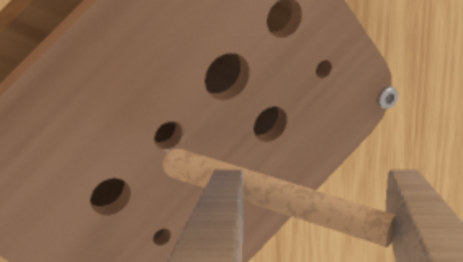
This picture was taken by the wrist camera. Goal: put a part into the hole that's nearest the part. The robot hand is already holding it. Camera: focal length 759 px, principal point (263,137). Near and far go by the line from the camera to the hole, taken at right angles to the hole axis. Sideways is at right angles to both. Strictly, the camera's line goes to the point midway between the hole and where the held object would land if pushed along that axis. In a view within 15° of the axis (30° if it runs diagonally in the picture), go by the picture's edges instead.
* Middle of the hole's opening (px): (169,136)
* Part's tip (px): (165,159)
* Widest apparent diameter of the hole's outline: 30 px
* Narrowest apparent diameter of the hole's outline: 25 px
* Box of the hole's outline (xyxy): [155, 122, 183, 150]
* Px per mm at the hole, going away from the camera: 3.6
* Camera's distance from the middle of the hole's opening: 17.4 cm
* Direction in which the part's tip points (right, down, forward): [-0.88, -0.25, 0.40]
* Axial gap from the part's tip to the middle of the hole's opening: 9.0 mm
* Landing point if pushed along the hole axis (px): (149,142)

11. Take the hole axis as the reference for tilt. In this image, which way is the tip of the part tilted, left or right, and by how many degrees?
Left, 25.2 degrees

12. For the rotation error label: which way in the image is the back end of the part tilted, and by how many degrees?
Right, 25.2°

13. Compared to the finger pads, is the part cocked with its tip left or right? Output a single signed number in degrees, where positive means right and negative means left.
-61.8

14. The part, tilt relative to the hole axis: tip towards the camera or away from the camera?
Towards

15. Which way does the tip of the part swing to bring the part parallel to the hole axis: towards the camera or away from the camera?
Away
